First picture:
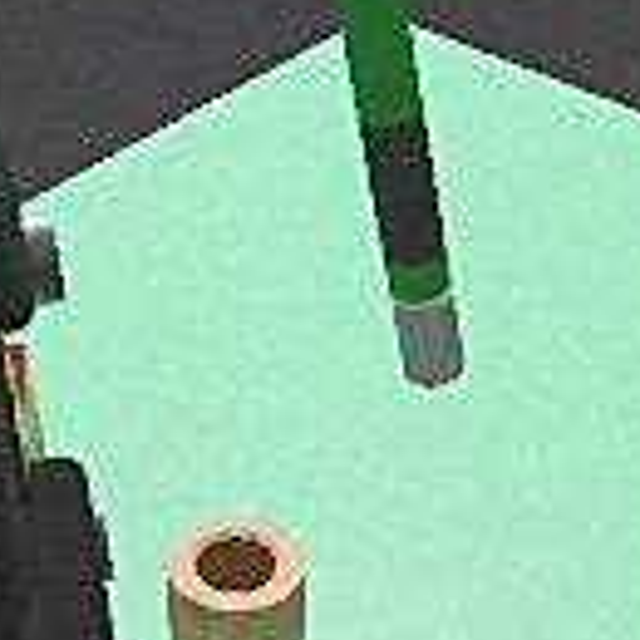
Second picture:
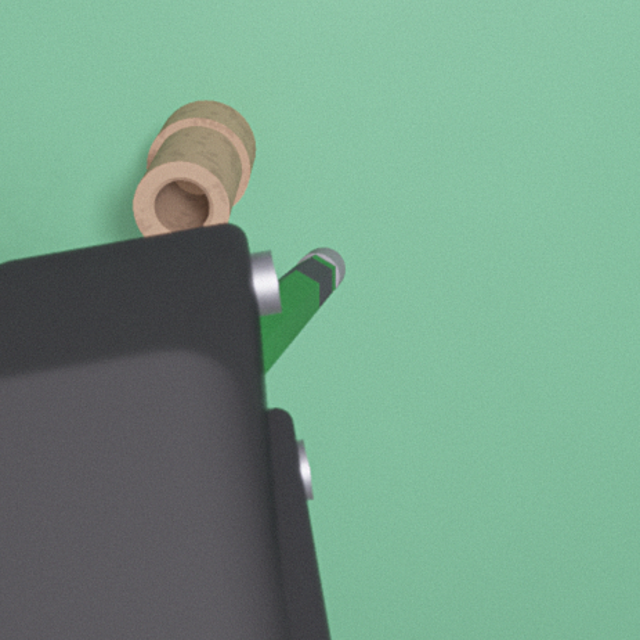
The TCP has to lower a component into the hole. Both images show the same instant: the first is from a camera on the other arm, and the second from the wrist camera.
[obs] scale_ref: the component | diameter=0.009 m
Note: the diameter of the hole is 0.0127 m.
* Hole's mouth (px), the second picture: (181, 208)
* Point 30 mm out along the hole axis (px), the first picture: (234, 411)
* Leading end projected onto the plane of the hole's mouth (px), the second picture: (327, 229)
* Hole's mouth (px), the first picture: (235, 560)
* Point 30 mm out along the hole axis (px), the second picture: (162, 253)
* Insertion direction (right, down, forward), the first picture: [0.10, 0.73, 0.68]

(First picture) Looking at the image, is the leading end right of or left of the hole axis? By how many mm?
Right, 28.8 mm
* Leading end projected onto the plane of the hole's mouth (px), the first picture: (424, 500)
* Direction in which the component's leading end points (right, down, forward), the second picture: [0.21, -0.11, 0.97]
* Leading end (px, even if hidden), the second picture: (324, 268)

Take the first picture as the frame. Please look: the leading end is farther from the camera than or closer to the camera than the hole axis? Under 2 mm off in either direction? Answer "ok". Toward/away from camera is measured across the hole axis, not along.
Farther

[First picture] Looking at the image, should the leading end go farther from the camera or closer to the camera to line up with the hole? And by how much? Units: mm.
Closer, 15.9 mm
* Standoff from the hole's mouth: 25.1 mm

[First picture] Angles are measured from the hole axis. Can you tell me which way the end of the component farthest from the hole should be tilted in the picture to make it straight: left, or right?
Right
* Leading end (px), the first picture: (436, 375)
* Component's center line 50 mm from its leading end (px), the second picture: (290, 302)

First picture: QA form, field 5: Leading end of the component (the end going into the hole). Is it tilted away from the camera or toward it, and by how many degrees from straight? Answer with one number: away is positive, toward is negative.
-8°

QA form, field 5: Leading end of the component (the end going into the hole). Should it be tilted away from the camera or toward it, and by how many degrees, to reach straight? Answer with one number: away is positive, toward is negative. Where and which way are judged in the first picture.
8°
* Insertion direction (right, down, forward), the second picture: [0.12, -0.34, 0.93]

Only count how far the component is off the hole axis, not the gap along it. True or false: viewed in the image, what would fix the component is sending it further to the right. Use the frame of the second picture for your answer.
False

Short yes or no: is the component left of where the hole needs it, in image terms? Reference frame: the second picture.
No

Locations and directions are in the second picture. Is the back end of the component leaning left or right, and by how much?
Left, 8°

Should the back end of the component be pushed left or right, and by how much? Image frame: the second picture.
Right, 8°
